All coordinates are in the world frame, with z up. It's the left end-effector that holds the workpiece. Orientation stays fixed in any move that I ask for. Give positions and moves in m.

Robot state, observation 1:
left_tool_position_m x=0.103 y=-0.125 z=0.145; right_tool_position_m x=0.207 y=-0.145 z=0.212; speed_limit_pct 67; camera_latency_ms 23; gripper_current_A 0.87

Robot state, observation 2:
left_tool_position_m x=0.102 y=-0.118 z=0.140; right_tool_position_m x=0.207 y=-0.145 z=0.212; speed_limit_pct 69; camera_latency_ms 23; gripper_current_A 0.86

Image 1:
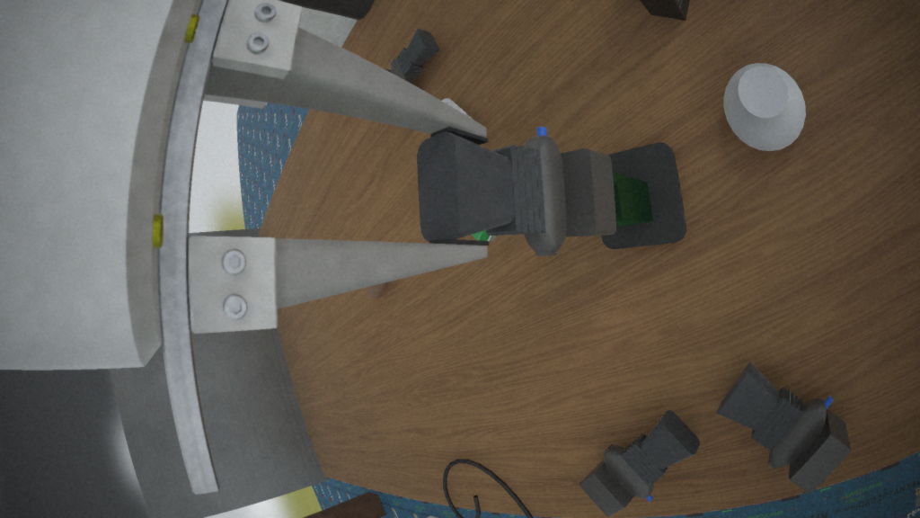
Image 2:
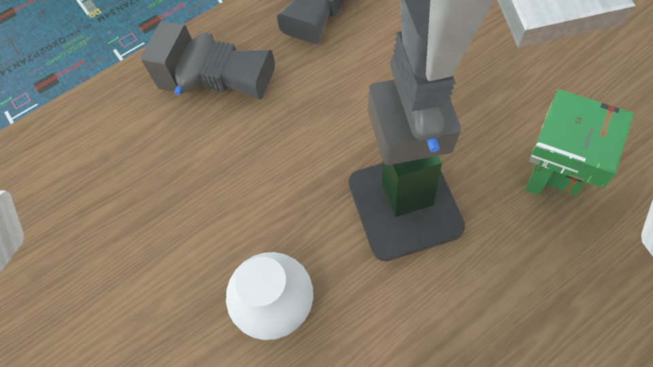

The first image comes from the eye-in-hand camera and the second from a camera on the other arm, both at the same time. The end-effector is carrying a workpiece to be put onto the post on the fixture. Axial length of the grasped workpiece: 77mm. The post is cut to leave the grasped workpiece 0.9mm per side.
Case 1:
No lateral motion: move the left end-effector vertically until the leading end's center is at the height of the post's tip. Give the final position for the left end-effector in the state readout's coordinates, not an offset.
x=0.102 y=-0.118 z=0.119
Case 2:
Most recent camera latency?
23 ms
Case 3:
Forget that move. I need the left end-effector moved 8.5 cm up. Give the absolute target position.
x=0.102 y=-0.118 z=0.225
